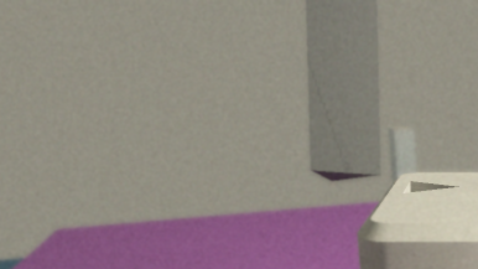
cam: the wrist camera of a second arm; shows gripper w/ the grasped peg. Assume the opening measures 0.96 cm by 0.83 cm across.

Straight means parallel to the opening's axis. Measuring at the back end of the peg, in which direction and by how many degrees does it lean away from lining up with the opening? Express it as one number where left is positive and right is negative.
-2°
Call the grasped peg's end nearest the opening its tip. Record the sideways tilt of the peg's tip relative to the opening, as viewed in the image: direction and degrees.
Left, 2°
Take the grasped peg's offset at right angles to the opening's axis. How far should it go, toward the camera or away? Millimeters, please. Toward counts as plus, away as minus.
-13 mm
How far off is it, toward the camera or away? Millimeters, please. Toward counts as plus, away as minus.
+13 mm
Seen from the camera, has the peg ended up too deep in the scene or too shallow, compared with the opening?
Too shallow
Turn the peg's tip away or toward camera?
away
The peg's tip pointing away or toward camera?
toward
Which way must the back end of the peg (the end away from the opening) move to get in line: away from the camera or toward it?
Toward it
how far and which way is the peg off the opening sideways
12 mm left
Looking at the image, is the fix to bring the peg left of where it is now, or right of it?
The fix is to bring it right.
